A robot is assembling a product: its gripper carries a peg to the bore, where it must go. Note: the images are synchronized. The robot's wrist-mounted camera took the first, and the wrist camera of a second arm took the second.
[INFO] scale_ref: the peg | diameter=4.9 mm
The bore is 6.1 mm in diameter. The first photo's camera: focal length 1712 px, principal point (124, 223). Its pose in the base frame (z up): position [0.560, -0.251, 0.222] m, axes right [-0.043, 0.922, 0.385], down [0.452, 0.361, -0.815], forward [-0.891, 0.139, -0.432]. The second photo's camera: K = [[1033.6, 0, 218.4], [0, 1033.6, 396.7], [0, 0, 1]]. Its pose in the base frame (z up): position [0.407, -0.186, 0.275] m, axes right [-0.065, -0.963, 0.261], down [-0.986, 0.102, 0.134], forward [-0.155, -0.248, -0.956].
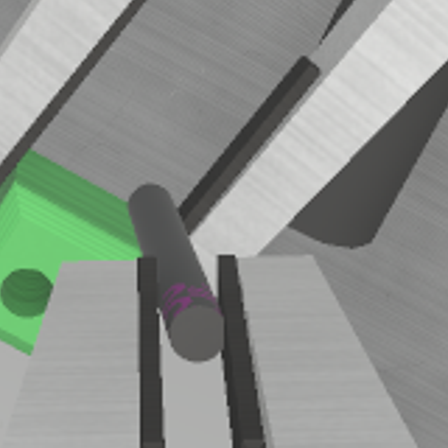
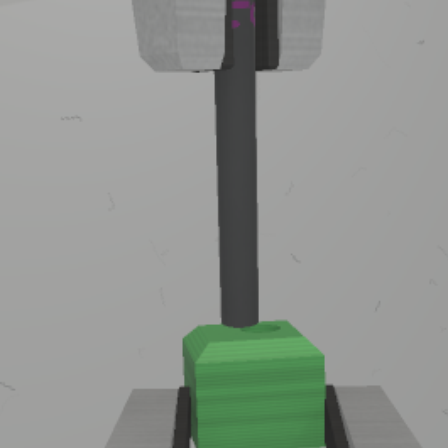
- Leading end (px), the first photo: (150, 205)
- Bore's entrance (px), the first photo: (27, 293)
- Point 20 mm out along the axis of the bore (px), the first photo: (16, 371)
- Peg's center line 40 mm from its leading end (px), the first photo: (193, 320)
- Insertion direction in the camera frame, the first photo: [0.00, -0.36, 0.93]
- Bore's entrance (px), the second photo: (260, 328)
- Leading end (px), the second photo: (240, 321)
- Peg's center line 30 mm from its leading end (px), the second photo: (235, 83)
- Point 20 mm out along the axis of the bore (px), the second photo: (256, 192)
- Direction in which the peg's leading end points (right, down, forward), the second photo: [0.03, 0.92, 0.39]
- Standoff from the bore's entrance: 4.7 mm
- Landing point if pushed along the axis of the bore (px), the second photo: (241, 356)
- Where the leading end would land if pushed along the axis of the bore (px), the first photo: (149, 191)

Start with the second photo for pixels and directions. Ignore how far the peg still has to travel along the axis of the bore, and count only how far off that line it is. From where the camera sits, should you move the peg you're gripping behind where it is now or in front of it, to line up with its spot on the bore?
Behind

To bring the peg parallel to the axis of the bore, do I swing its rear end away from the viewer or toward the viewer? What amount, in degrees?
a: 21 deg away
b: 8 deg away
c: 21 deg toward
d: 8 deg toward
b

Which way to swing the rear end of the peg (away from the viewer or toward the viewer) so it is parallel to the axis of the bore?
Away

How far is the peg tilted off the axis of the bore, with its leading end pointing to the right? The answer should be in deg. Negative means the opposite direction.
-1

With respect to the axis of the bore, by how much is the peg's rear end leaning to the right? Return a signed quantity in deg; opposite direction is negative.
1
